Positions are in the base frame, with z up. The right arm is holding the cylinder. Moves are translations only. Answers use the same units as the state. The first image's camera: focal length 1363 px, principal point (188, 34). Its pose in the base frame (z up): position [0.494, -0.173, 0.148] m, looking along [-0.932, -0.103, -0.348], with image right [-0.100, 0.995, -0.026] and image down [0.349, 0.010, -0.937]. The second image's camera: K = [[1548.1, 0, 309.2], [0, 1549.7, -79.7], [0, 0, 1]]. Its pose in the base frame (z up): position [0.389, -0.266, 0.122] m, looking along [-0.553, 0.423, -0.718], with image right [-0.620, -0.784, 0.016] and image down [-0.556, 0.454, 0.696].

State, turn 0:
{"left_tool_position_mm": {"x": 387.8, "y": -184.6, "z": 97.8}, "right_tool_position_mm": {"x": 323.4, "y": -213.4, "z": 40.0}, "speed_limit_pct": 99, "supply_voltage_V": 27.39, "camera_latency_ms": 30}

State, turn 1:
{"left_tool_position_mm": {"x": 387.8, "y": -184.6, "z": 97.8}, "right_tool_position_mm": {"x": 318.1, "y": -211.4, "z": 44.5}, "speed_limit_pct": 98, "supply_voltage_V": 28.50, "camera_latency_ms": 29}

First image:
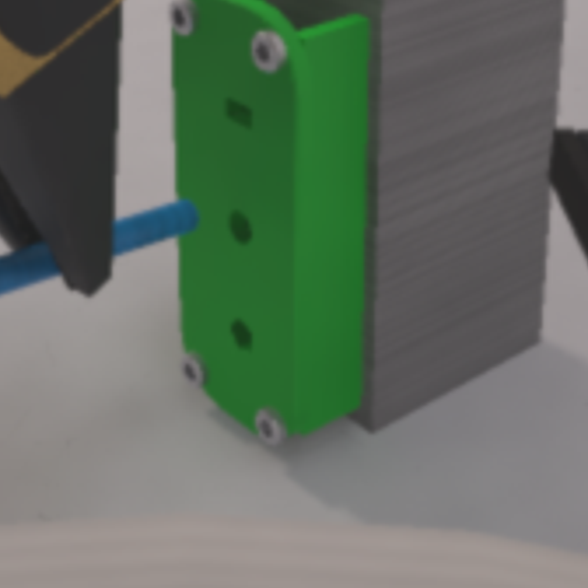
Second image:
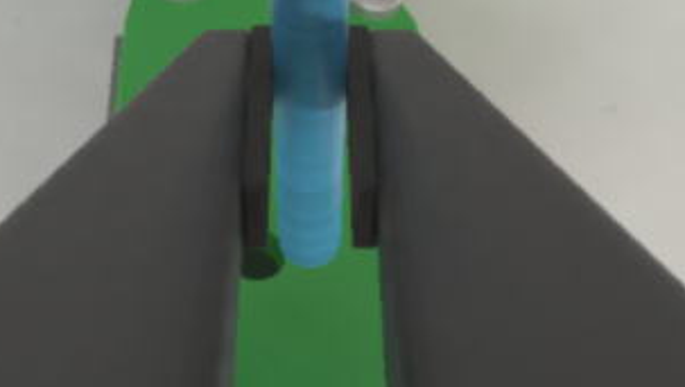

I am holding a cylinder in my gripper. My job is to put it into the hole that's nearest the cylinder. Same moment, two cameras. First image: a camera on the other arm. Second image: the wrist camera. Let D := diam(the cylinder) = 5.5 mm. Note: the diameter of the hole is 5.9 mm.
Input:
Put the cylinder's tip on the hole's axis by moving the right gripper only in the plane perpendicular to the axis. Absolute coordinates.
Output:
{"x": 321.0, "y": -208.8, "z": 41.1}
